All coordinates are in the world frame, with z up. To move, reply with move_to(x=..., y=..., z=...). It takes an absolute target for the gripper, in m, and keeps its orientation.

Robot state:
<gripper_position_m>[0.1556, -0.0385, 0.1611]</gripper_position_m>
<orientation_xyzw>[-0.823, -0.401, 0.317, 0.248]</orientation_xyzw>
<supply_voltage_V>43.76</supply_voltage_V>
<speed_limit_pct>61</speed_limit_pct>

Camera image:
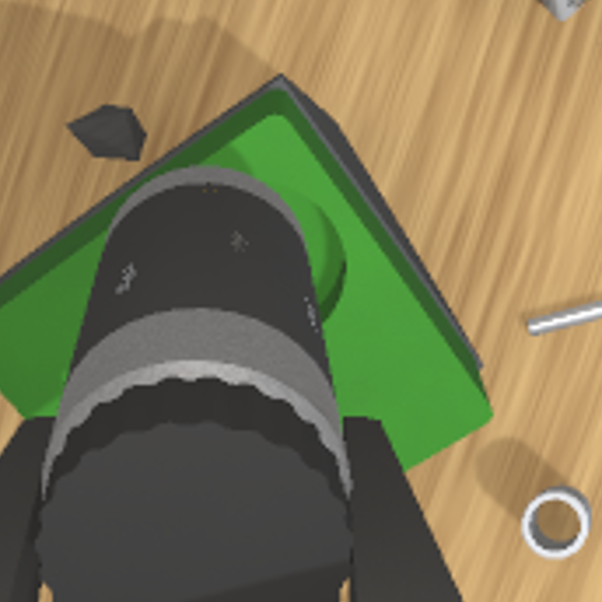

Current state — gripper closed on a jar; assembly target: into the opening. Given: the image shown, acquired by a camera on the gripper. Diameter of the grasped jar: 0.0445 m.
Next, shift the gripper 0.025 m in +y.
move_to(x=0.1556, y=-0.0135, z=0.1611)
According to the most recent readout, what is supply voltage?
43.76 V
